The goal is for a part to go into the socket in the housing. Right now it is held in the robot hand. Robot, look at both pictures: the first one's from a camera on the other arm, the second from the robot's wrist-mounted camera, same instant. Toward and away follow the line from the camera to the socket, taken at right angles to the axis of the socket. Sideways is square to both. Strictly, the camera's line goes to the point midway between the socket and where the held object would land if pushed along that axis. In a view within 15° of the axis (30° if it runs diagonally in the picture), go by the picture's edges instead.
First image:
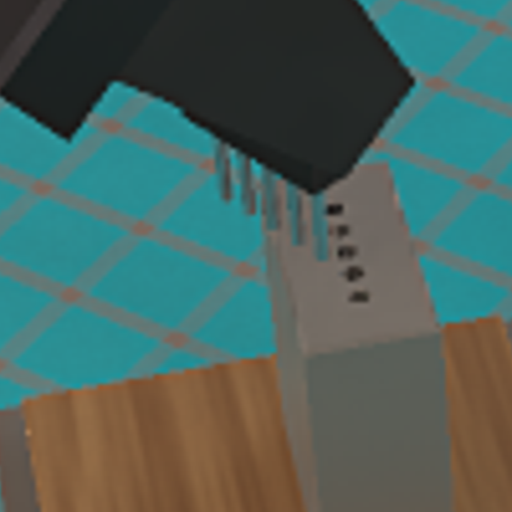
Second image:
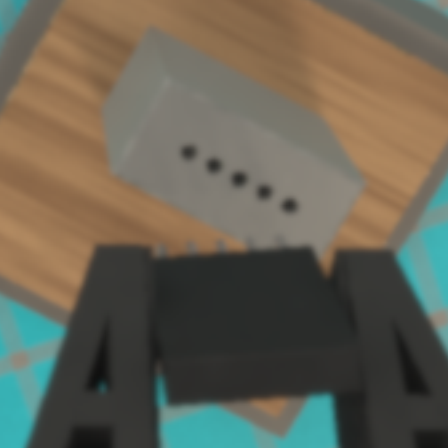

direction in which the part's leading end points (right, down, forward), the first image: [0.06, 0.72, 0.69]
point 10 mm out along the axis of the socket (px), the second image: (253, 212)
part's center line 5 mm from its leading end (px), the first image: (268, 171)

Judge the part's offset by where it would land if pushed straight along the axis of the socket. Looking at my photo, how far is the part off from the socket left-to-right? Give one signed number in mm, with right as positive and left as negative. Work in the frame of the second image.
-3 mm

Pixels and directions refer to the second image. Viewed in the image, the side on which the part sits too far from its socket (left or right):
Left

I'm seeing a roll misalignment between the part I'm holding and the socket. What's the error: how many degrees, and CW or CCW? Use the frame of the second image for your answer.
33° CCW

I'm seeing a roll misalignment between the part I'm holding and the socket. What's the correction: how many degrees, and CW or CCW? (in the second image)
33° CW

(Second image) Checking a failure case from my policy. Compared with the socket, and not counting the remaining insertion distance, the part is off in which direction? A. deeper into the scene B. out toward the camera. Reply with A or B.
A
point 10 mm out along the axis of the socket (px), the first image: (336, 141)
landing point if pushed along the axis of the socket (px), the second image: (215, 231)
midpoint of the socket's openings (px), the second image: (239, 179)
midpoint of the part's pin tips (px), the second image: (220, 244)
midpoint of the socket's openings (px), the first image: (346, 251)
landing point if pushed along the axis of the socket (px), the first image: (278, 267)

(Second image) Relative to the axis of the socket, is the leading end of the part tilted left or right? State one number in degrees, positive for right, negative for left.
0
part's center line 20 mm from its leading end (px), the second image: (246, 325)

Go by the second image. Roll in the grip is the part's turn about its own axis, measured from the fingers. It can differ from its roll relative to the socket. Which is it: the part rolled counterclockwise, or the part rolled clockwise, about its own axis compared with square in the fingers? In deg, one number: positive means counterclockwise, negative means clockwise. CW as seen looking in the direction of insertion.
5
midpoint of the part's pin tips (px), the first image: (274, 226)
